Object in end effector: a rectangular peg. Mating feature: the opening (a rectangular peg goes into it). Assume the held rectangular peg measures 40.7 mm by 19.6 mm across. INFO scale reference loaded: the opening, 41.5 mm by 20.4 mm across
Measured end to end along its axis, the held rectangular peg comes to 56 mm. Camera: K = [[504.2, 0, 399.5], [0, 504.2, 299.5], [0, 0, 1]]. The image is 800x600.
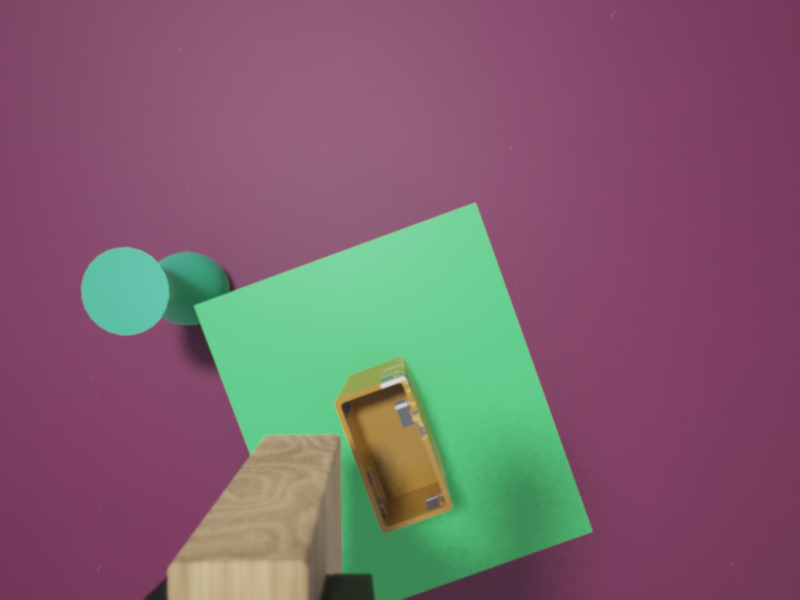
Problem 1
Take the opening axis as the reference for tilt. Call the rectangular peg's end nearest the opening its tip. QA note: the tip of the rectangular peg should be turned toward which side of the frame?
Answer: Right
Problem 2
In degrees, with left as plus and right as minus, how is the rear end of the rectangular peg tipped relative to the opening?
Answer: -1.9°
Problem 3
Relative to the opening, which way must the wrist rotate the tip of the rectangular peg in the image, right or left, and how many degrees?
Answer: Right, 1.9 degrees
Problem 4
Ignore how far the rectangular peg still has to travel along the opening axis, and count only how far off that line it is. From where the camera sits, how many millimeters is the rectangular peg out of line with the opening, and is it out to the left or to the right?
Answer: 20.9 mm, to the left
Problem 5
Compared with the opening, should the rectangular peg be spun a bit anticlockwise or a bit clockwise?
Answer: anticlockwise
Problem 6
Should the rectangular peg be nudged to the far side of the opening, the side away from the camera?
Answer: No
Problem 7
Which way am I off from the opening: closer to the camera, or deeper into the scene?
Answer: Deeper into the scene.
